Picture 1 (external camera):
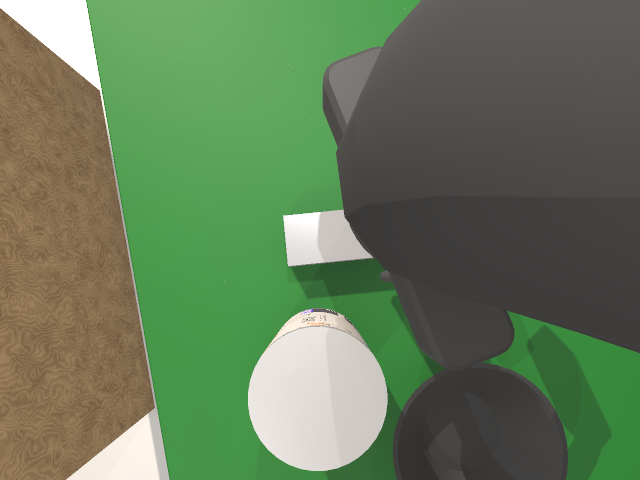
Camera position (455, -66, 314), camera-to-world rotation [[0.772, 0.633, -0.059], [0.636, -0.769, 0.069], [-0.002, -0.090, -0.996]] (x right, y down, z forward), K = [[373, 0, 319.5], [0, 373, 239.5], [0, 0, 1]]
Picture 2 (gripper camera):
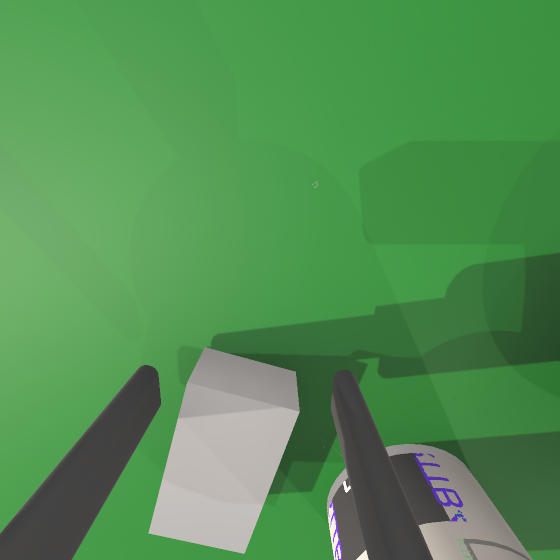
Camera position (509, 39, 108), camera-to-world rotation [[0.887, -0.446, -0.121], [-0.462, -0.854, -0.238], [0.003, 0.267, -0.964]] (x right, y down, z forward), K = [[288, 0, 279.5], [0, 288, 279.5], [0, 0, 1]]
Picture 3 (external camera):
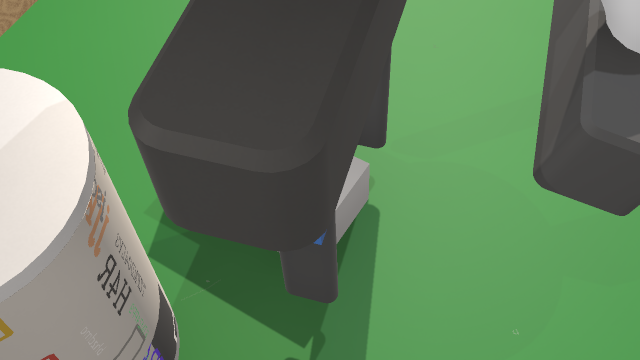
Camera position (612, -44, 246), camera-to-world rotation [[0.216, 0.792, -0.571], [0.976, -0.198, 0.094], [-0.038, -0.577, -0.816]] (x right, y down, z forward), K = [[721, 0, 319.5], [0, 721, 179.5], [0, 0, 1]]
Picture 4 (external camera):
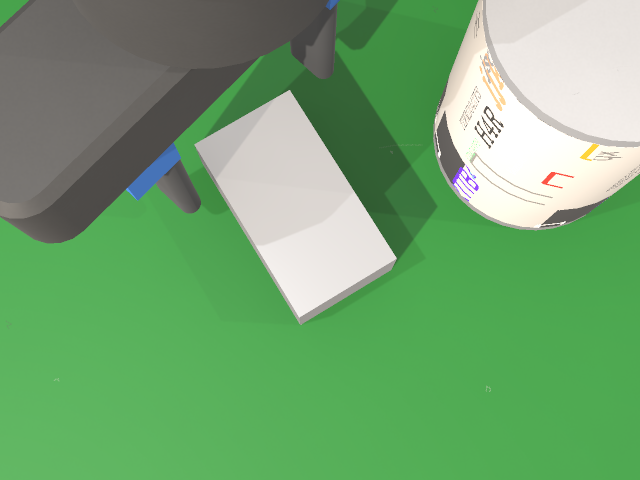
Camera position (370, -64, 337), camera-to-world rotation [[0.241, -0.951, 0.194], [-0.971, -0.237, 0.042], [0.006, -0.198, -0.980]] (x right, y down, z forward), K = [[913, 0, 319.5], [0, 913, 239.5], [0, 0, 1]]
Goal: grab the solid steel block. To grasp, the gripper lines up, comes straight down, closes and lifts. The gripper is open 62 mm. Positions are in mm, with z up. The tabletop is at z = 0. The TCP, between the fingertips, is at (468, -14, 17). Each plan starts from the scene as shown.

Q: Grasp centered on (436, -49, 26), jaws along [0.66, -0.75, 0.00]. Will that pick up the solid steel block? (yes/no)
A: no

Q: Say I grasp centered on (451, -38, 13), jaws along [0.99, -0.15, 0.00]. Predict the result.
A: A finger hits the solid steel block on the way in.

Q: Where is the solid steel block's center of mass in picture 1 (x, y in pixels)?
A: (331, 237)
